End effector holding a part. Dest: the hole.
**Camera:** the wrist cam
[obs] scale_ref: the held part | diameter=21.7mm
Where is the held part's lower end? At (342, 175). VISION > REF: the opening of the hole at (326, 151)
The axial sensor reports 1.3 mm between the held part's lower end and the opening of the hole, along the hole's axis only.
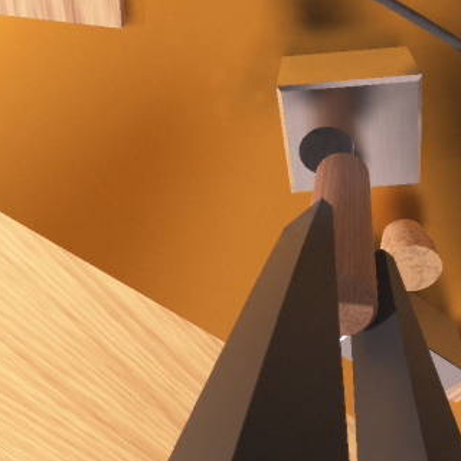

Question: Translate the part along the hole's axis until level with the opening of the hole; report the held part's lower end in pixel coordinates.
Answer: (342, 174)
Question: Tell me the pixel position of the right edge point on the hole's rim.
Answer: (354, 149)
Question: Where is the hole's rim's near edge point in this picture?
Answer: (325, 126)
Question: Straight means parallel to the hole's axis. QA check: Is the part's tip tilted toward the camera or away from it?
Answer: The tip is tilted 6° away from the camera.
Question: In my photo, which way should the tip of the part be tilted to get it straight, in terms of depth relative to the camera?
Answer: Toward the camera
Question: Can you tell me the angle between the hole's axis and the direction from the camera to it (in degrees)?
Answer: 30°
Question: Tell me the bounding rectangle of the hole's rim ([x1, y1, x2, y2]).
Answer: [298, 126, 354, 175]
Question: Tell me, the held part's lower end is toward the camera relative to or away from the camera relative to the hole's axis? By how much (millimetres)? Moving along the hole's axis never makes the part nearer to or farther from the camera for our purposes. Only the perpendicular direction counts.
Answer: away, 11.0 mm
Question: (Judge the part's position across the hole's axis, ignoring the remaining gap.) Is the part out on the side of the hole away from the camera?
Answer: Yes
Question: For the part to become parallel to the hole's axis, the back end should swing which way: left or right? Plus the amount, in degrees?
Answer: right, 4°
